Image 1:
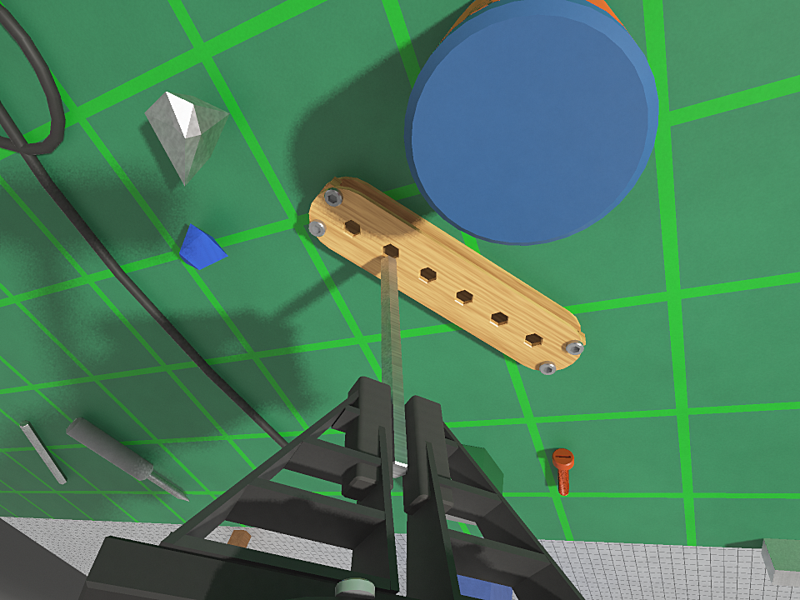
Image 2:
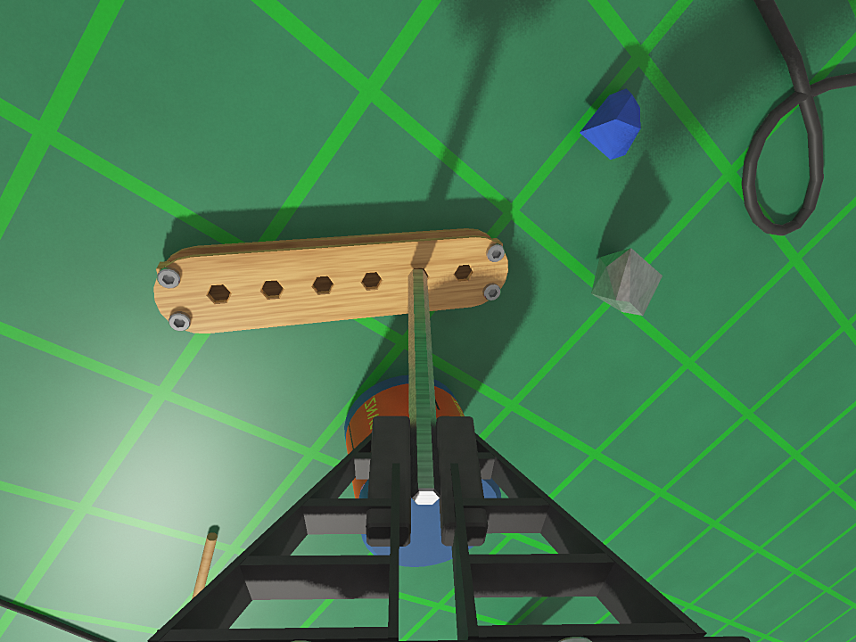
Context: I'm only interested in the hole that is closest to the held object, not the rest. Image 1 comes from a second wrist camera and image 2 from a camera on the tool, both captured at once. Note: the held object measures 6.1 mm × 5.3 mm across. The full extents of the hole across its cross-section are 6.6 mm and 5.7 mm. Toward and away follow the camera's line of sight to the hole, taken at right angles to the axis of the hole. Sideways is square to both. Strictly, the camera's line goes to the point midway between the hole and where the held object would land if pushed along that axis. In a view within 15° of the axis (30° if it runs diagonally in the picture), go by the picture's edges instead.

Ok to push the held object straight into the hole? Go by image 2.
Not yet. Tilt the held object's back end 15 degrees to the right, pivoting on its leading end. Shift the held object 2.2 mm further from the camera. Then slide it straight in.
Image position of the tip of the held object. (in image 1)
(388, 262)
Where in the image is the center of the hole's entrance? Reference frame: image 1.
(390, 252)
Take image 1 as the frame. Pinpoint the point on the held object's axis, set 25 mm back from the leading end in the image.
(389, 307)
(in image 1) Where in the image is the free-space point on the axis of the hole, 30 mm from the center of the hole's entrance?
(366, 306)
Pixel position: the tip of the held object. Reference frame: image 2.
(417, 275)
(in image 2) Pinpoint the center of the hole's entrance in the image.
(418, 277)
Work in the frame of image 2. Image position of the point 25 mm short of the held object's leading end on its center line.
(419, 323)
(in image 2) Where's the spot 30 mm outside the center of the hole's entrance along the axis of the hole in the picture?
(444, 320)
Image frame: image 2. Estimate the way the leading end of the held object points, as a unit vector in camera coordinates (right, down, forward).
[-0.03, -0.61, 0.79]
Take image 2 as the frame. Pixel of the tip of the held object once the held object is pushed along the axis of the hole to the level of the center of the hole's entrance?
(415, 272)
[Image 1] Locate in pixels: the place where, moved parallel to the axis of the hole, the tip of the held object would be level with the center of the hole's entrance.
(390, 258)
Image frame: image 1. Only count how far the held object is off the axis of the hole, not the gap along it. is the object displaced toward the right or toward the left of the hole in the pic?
toward the right
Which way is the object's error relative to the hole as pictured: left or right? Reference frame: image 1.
Right
